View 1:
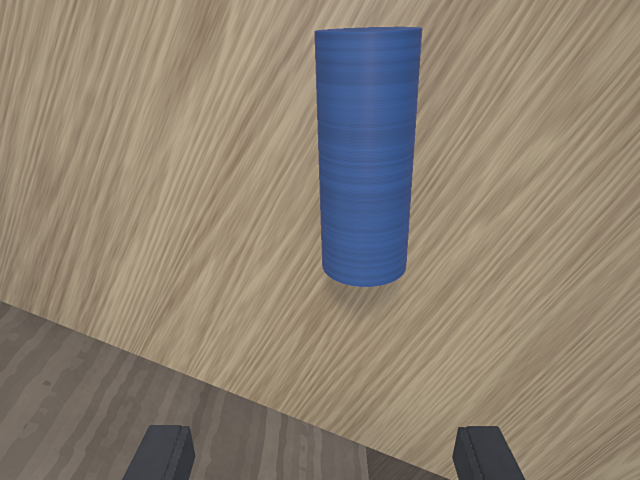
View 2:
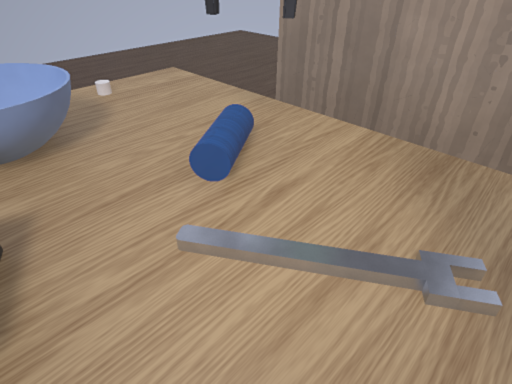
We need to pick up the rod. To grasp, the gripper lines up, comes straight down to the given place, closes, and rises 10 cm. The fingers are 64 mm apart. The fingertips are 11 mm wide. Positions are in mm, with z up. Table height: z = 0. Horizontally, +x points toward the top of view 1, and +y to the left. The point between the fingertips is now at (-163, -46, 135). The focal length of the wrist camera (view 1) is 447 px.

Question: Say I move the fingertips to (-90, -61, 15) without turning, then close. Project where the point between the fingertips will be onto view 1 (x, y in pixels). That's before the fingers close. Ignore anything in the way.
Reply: (362, 66)

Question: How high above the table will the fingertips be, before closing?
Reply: 15 mm

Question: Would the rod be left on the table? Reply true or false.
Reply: false
